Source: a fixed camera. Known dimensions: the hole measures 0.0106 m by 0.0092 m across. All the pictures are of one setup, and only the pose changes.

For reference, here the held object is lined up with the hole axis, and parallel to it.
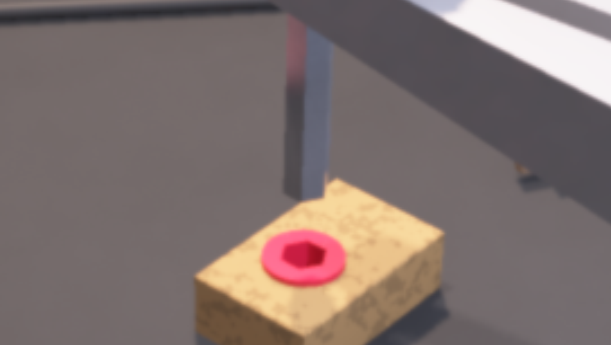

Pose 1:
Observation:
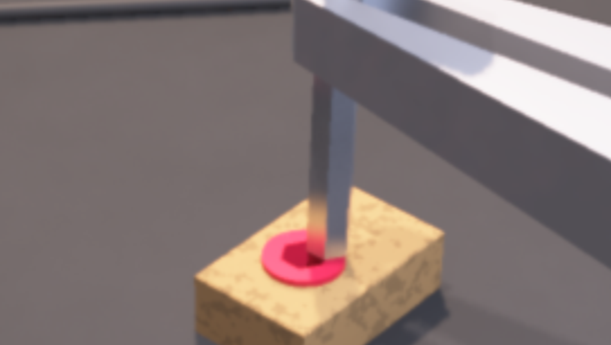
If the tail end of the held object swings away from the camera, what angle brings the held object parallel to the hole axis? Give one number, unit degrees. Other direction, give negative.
-2
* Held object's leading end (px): [327, 248]
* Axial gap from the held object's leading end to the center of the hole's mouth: 0.6 mm
